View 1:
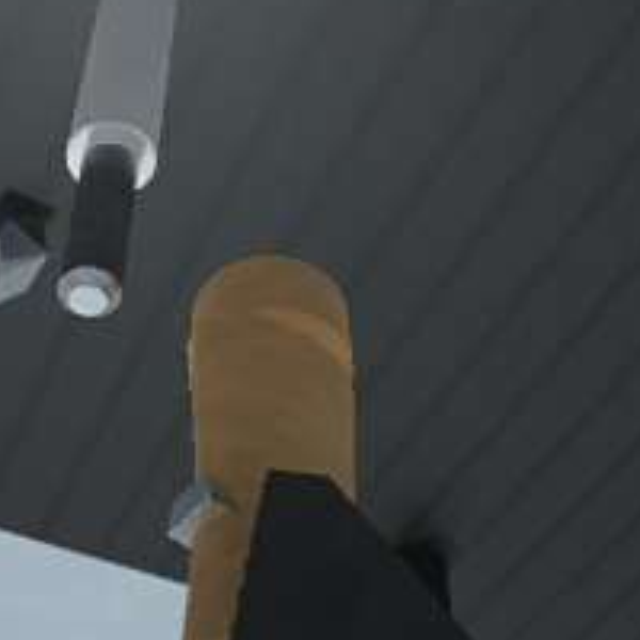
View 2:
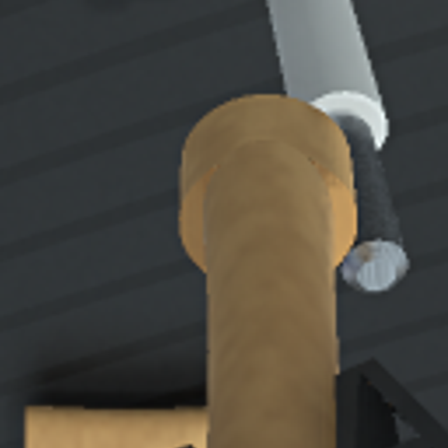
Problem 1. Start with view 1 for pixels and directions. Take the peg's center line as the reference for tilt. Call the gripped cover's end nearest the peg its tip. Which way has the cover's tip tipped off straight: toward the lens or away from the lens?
Away from the lens, by 4.2°.

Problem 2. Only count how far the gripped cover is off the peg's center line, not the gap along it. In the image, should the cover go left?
Yes
